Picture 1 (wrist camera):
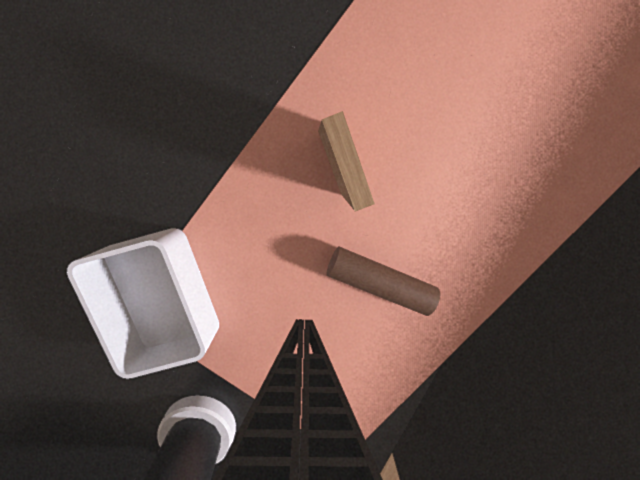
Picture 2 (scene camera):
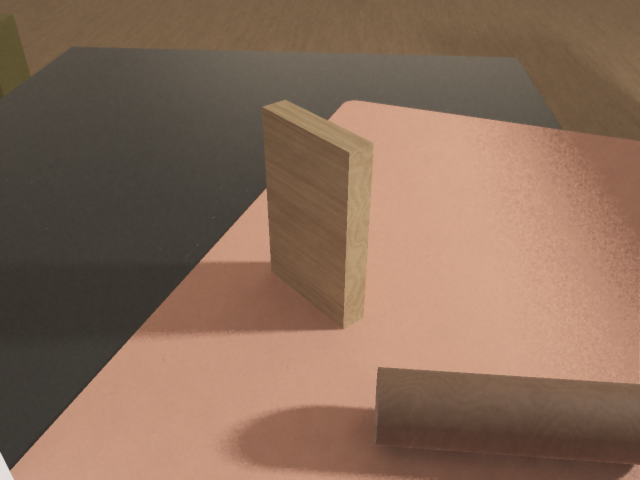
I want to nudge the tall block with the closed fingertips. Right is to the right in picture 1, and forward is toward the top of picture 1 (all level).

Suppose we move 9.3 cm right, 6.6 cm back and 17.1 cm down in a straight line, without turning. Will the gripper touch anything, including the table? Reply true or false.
false
